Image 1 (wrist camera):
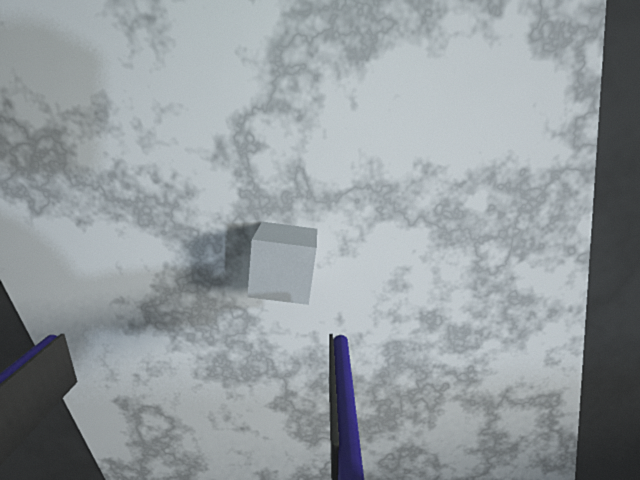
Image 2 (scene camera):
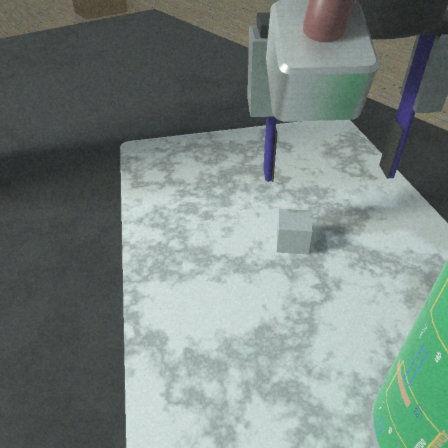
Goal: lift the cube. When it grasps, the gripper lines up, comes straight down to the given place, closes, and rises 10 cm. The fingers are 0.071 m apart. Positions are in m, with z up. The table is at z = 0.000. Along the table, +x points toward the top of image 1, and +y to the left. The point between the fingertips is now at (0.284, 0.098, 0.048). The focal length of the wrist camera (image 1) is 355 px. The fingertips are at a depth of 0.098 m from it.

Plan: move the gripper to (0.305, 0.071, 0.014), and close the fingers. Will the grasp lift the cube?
Yes

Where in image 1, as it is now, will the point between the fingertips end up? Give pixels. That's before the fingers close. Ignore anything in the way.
(301, 244)
